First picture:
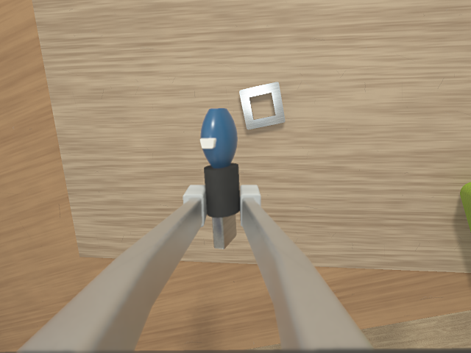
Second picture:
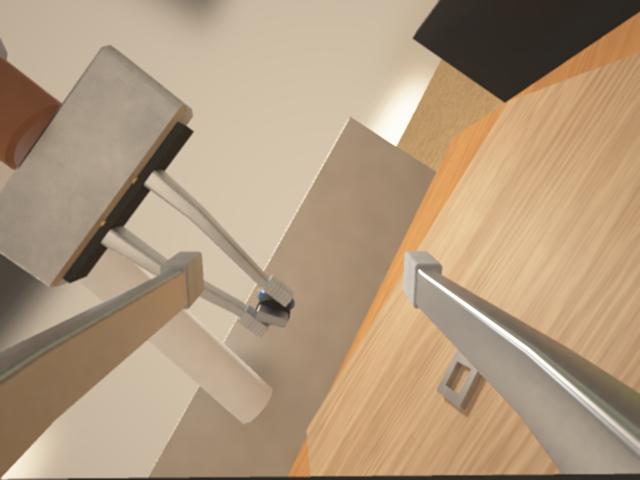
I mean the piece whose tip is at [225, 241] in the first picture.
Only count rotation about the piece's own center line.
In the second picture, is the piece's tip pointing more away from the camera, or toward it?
toward
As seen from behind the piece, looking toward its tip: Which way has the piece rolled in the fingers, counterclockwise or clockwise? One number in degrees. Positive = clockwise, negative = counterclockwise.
19.6
